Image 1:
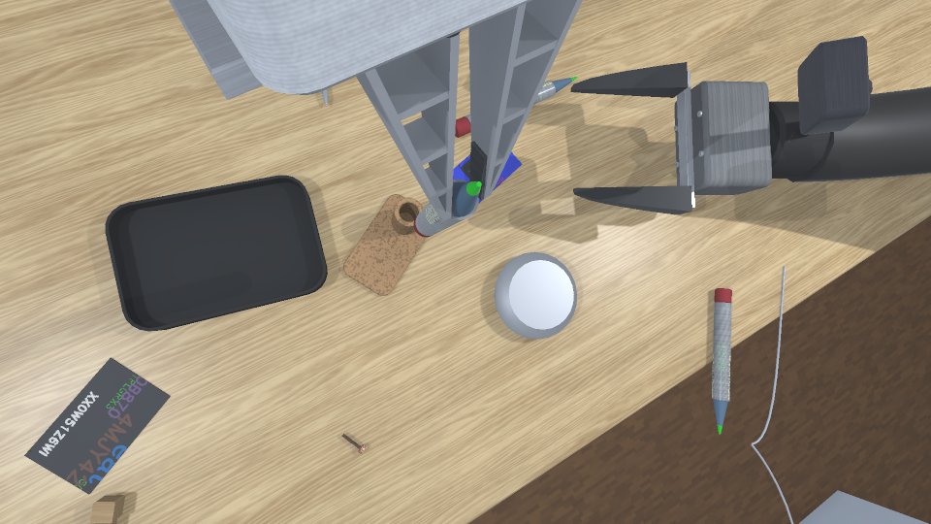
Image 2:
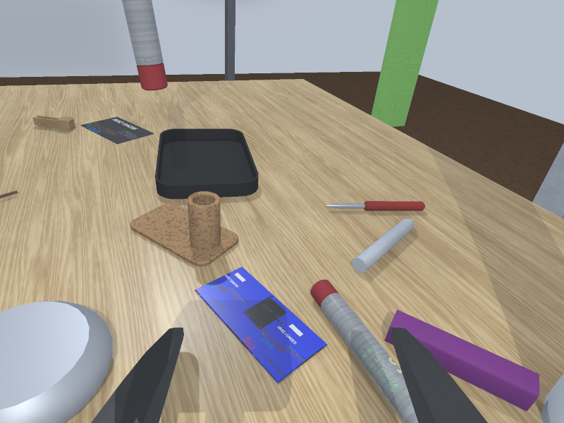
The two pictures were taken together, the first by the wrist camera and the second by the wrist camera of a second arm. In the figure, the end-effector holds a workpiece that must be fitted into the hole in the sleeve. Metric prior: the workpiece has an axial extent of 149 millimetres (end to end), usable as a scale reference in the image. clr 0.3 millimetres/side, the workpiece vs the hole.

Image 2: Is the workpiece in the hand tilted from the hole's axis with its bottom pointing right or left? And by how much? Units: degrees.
Right, 6°
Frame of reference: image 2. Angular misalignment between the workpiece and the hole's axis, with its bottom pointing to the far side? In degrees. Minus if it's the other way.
-3
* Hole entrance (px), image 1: [409, 211]
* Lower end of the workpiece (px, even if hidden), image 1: [425, 224]
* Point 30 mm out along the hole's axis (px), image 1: [413, 202]
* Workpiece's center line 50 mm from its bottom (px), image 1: [436, 216]
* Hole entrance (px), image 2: [203, 199]
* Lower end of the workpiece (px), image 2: [155, 87]
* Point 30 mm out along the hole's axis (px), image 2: [202, 163]
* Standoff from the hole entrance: 81.2 mm
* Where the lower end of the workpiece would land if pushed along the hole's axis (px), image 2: [166, 197]
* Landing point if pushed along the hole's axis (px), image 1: [412, 244]
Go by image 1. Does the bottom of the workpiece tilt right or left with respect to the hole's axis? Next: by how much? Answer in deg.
Right, 1°
